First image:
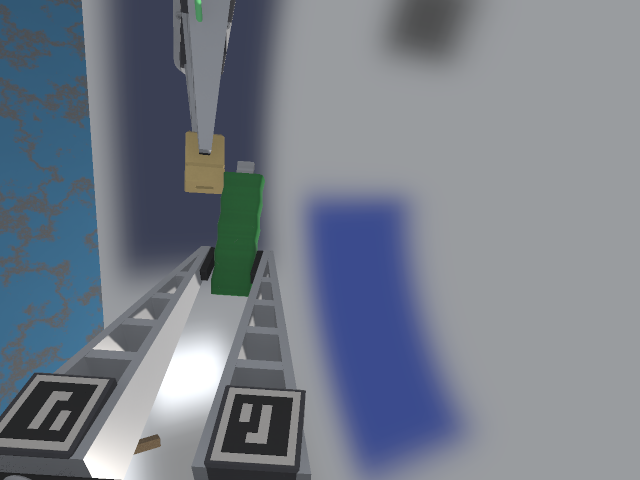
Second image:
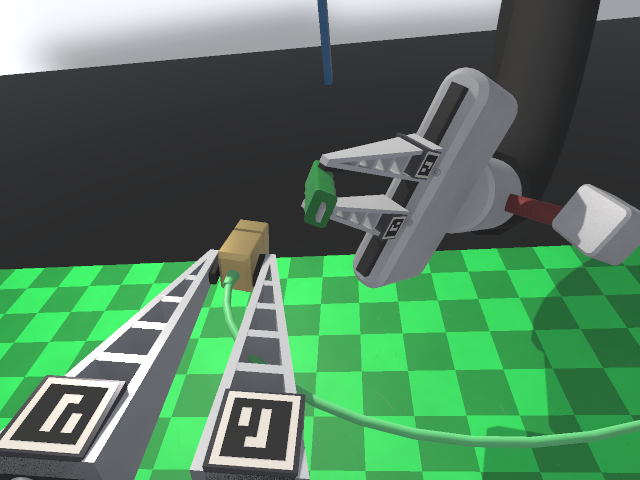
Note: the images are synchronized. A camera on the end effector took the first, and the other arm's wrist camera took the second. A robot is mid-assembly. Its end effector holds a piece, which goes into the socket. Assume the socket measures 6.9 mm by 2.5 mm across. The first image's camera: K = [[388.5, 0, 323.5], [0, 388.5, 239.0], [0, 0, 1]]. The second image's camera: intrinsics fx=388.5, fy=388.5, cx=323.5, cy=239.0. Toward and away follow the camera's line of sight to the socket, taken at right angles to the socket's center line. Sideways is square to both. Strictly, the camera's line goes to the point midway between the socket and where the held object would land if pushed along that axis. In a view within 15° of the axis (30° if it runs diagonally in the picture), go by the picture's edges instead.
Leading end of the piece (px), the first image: (246, 162)
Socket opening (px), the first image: (204, 187)
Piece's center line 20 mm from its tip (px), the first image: (240, 214)
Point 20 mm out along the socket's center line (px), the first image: (204, 232)
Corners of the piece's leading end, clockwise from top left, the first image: (237, 160), (254, 161), (254, 163), (238, 162)
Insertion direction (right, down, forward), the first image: [-0.09, -0.95, 0.31]
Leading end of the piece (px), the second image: (321, 215)
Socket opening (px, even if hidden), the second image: (255, 238)
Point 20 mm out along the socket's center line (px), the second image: (269, 214)
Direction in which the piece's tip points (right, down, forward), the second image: [0.04, 0.45, -0.89]
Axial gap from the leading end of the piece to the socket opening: 0.7 mm
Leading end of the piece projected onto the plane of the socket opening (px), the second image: (320, 216)
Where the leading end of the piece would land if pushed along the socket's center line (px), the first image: (246, 160)
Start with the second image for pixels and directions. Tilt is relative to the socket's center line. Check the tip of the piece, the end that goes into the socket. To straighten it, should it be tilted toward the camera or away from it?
Away from it
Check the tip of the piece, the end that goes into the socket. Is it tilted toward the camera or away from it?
Toward the camera
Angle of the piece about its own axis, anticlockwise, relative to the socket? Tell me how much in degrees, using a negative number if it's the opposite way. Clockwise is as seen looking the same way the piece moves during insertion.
19
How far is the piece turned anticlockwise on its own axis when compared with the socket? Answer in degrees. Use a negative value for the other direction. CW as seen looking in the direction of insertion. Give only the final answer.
19
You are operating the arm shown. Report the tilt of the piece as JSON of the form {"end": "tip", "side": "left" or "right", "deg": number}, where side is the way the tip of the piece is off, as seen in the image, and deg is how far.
{"end": "tip", "side": "right", "deg": 8}
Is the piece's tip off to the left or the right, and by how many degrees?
The right, 8°
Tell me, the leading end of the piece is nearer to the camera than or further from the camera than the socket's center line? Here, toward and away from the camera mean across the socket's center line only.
Nearer
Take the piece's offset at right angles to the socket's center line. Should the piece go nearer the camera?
No
